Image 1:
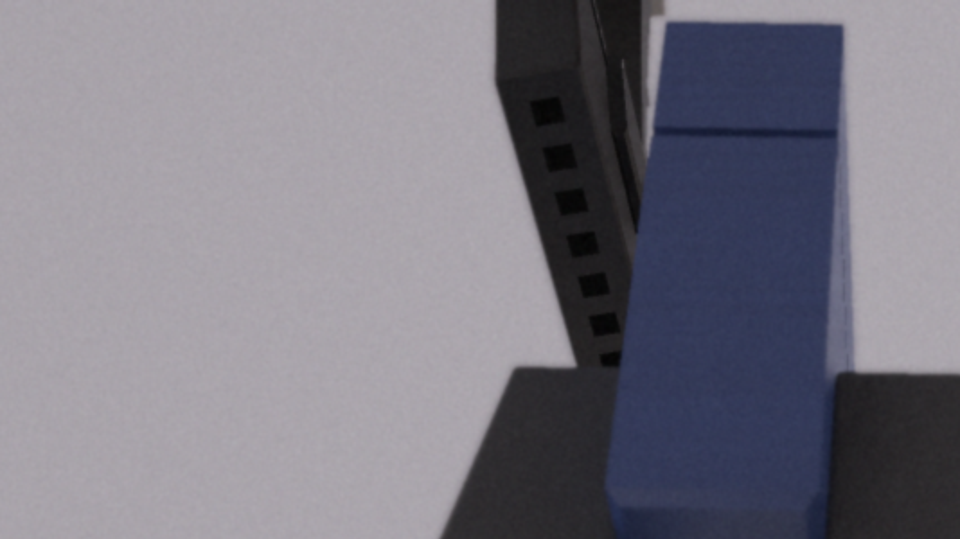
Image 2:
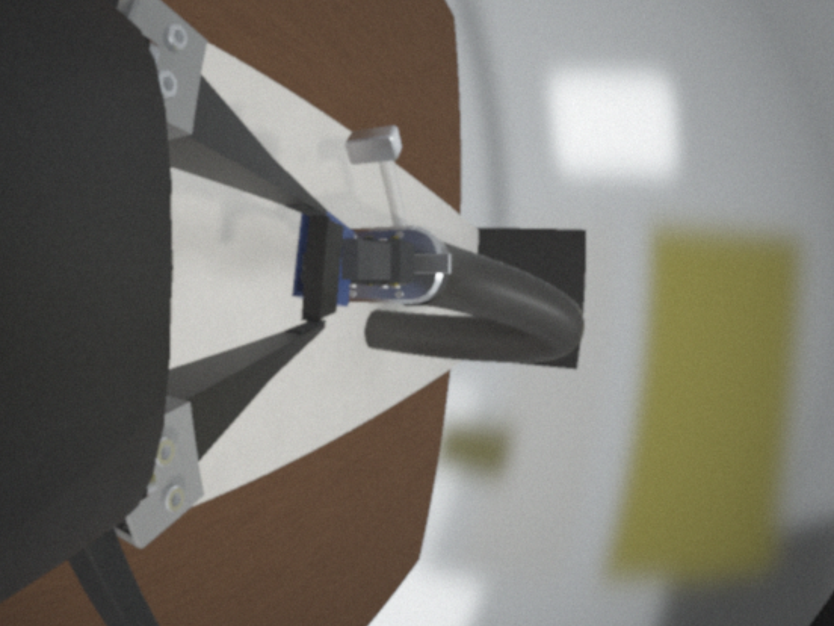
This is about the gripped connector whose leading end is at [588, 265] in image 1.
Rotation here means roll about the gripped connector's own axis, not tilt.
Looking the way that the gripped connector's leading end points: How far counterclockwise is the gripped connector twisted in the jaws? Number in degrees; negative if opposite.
-4.5

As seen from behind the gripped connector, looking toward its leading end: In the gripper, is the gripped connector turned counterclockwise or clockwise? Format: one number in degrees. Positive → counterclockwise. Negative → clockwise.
-4.5

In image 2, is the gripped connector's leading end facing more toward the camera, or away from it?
Away
